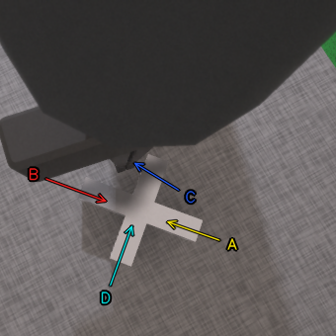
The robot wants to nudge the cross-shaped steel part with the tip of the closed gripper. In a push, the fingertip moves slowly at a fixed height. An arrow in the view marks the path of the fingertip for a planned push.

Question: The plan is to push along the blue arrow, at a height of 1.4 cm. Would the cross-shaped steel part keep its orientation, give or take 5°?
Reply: No
